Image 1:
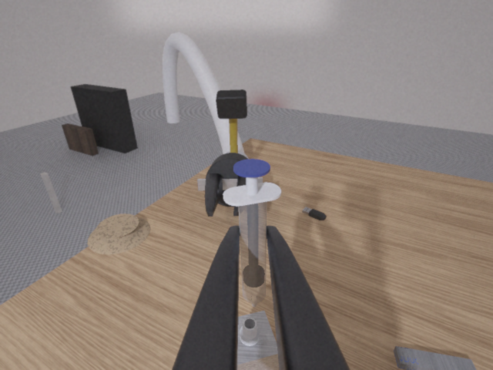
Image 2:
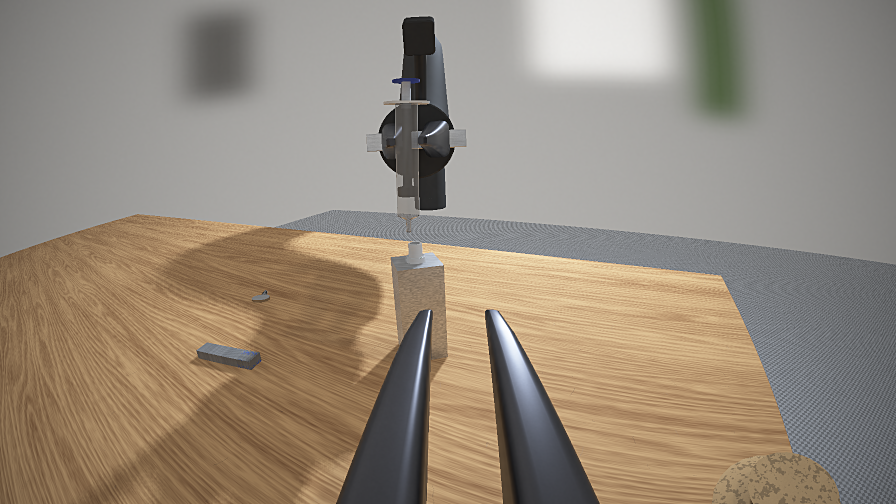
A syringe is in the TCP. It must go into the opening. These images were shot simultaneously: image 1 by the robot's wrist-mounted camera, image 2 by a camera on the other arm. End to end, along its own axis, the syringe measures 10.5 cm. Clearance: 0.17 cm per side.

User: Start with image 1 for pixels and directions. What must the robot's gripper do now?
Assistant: Shift the syringe 2.8 mm left and 6.8 mm closer to the camera. Then guide it straight in.
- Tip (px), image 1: [254, 305]
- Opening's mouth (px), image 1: [249, 323]
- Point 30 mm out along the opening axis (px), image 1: [250, 293]
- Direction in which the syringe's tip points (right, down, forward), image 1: [0.03, 0.87, 0.49]
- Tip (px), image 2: [409, 231]
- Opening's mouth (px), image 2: [414, 243]
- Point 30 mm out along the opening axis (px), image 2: [412, 202]
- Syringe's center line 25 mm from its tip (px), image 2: [408, 196]
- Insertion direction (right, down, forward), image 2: [0.04, 0.96, 0.29]
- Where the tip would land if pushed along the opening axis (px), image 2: [409, 245]
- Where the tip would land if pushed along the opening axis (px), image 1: [254, 314]
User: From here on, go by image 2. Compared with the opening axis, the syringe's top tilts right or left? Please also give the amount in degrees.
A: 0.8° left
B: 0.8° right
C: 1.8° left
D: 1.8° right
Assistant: D
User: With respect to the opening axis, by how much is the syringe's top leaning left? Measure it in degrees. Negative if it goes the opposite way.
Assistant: -1.8
